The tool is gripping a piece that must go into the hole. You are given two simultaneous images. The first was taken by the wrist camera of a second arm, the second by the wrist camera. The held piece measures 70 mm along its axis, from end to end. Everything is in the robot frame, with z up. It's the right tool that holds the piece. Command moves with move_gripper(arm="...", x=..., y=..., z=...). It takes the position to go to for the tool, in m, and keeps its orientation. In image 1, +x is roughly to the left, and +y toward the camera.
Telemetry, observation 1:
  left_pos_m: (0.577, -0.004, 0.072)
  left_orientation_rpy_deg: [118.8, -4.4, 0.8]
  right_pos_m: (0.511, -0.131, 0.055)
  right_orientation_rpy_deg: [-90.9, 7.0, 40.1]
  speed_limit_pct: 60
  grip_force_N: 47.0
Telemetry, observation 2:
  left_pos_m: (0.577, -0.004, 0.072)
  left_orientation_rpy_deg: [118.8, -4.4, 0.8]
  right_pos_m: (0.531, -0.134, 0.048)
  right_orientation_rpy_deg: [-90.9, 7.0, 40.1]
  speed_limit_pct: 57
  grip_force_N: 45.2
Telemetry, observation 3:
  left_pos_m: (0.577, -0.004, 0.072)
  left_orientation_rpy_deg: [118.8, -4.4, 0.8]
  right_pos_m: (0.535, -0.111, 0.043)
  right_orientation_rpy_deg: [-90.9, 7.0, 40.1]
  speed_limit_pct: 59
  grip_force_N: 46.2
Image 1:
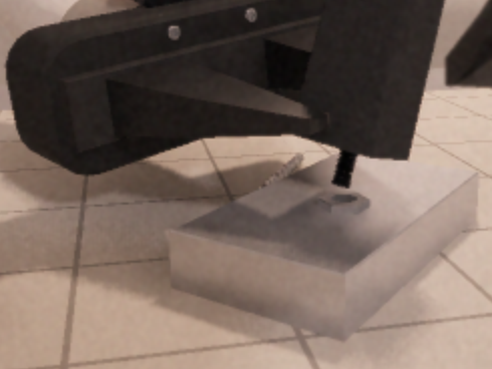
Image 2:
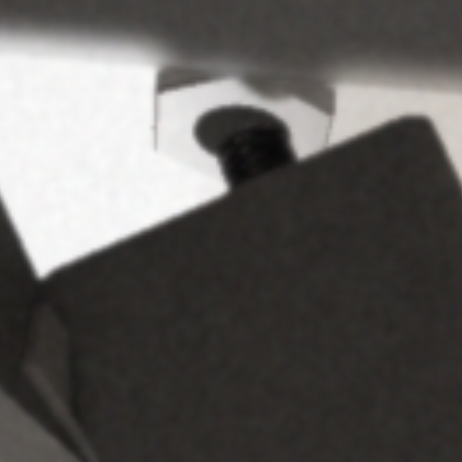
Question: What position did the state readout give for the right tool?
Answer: (0.535, -0.111, 0.043)
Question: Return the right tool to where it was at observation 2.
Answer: move_gripper(arm="right", x=0.531, y=-0.134, z=0.048)
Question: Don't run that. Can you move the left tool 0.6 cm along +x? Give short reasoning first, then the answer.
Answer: Now at (0.577, -0.004, 0.072)
Move by (0.006, 0.000, 0.000)
x: 0.577 + 0.006 = 0.583
y: -0.004 + 0.000 = -0.004
z: 0.072 + 0.000 = 0.072
Answer: move_gripper(arm="left", x=0.583, y=-0.004, z=0.072)
